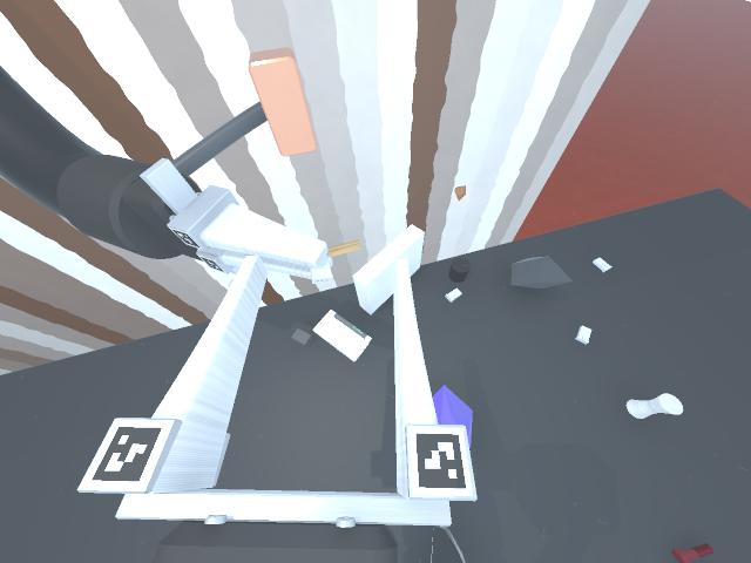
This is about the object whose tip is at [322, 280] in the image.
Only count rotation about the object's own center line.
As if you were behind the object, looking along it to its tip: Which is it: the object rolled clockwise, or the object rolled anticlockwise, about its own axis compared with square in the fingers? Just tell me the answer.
Anticlockwise

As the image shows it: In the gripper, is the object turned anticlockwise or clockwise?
Clockwise

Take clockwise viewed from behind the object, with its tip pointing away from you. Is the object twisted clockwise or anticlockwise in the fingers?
Anticlockwise
